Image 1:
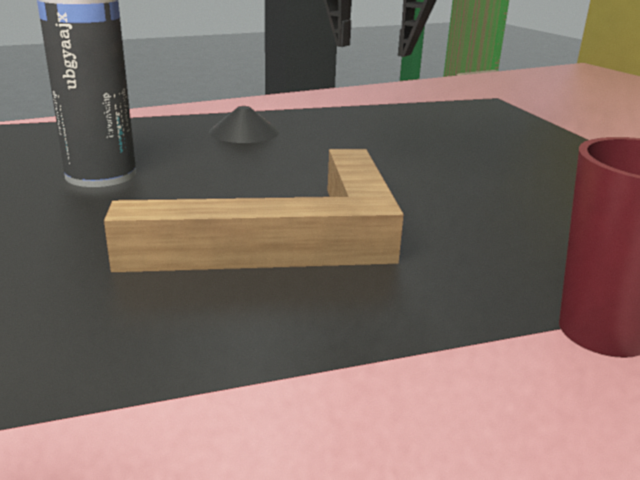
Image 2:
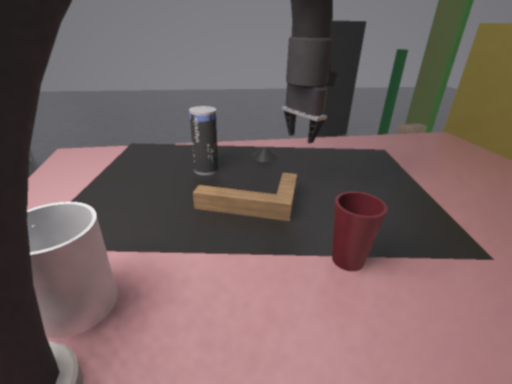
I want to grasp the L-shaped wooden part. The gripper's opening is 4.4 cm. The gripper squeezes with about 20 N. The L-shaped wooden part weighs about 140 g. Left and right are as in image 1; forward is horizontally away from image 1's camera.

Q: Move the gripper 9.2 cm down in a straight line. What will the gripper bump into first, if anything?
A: Nothing
